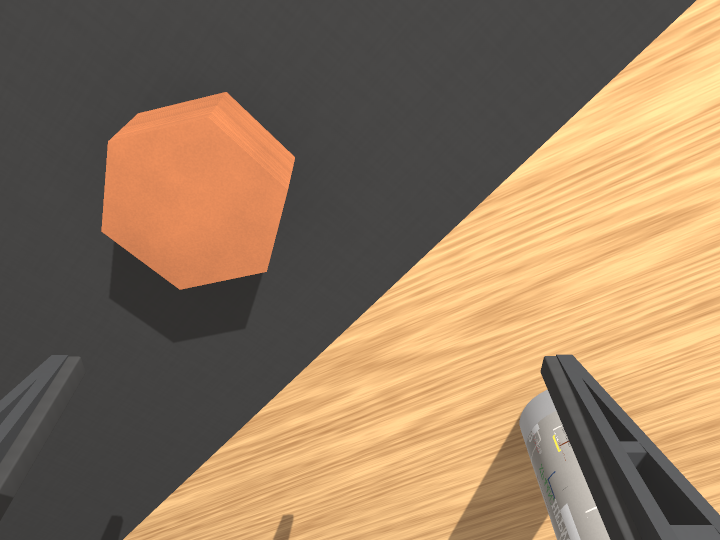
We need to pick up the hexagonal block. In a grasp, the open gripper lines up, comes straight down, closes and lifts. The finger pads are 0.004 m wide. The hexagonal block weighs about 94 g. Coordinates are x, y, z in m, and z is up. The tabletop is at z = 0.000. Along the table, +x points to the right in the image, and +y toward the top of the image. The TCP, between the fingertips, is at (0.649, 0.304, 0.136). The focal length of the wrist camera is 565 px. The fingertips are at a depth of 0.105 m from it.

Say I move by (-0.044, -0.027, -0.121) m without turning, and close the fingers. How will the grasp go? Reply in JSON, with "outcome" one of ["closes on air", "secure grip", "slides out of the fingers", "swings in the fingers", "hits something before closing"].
{"outcome": "secure grip"}
